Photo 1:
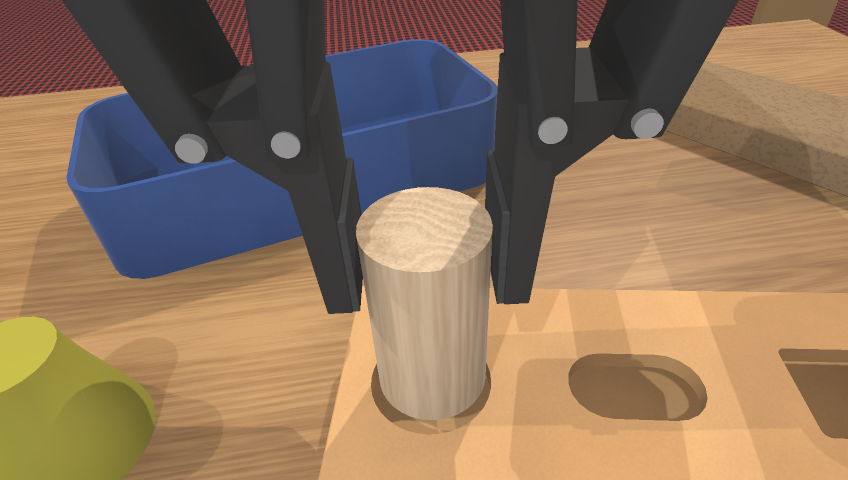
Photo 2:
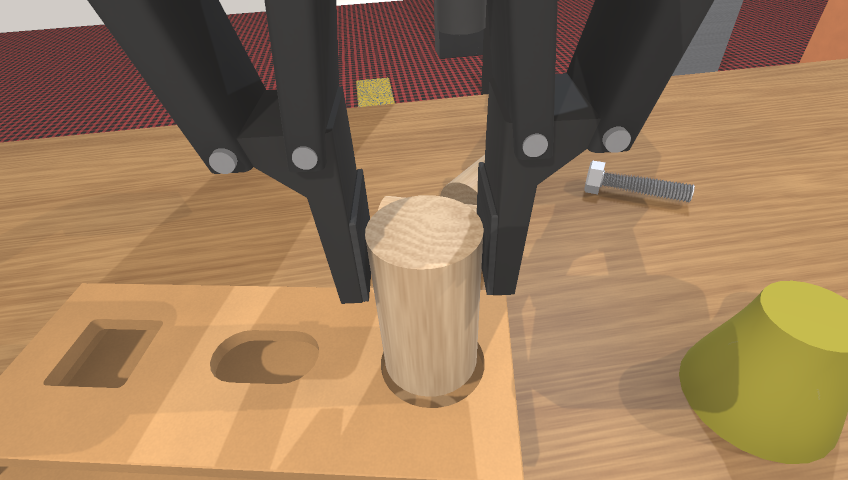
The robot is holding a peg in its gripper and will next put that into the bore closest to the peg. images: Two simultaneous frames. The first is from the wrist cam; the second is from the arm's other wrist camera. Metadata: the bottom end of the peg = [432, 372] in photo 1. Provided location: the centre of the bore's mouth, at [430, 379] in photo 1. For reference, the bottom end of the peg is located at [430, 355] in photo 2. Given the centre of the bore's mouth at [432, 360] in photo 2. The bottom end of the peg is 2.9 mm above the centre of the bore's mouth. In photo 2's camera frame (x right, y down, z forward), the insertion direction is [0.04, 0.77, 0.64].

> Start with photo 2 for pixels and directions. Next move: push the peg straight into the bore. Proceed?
Yes. It's lined up and straight, so guide it straight in.
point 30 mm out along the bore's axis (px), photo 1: [426, 304]
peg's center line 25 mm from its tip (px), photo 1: [428, 309]
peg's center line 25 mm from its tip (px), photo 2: [427, 301]
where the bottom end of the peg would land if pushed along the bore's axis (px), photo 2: [431, 360]
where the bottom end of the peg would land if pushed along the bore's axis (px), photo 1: [432, 379]
